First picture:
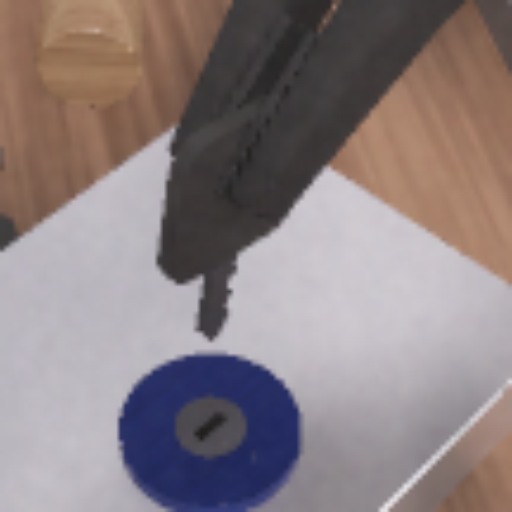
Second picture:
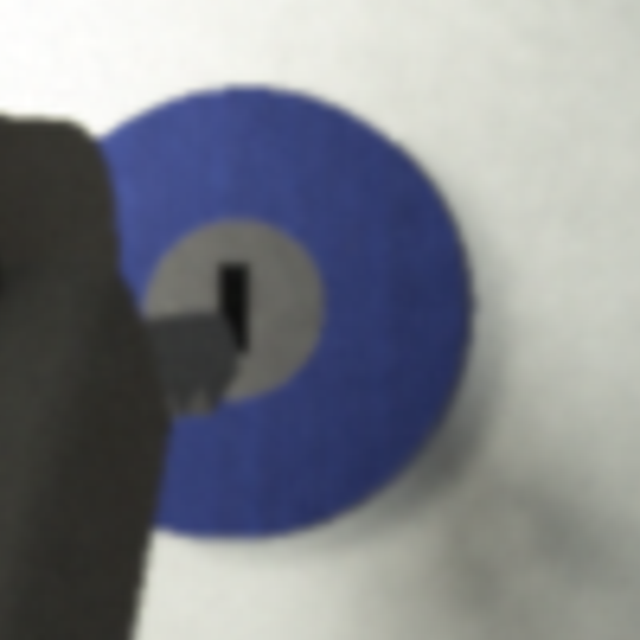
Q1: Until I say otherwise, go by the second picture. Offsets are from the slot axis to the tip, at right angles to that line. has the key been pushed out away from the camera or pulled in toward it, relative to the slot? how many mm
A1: pulled in toward the camera, 5.6 mm
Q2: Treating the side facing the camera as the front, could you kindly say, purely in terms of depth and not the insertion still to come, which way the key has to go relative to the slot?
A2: Toward the back
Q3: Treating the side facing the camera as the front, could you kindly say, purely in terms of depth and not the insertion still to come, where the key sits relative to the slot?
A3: In front of it
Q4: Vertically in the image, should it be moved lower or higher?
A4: Higher
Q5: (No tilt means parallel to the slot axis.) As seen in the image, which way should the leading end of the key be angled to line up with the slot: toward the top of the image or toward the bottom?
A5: bottom
